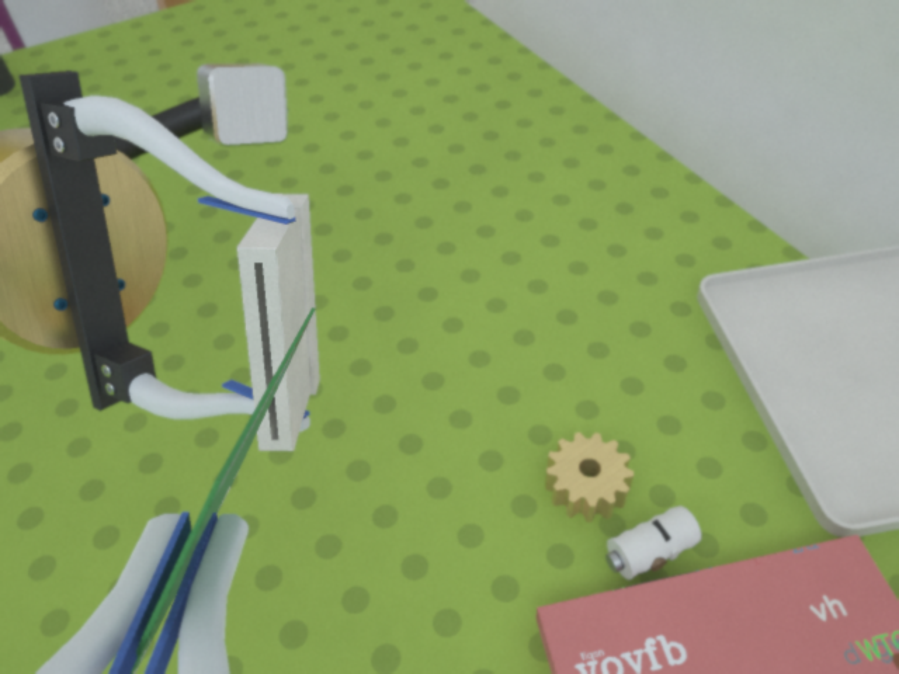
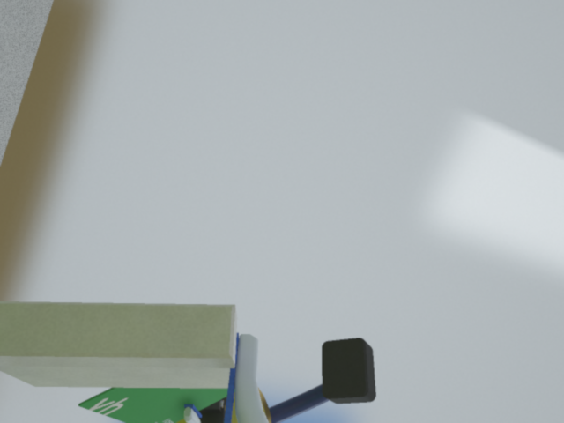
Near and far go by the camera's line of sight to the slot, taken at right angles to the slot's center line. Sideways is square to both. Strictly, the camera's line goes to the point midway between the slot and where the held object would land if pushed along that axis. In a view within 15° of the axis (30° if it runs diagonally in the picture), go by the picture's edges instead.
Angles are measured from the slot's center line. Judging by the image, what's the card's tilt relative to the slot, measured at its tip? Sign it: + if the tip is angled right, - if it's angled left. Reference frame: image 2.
-7.4°
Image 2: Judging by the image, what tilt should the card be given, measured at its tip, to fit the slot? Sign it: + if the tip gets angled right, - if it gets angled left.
7.4°
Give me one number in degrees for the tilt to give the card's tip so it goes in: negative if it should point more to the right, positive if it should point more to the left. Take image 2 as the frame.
-7.4°
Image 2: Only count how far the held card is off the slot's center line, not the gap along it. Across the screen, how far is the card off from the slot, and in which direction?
1.6 mm to the left
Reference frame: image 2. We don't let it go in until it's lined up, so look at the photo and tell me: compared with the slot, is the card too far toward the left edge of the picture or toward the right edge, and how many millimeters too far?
Toward the left edge, 1.6 mm
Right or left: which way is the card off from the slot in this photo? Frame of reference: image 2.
It's off to the left.
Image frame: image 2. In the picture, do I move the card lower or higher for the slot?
Move it lower in the picture.
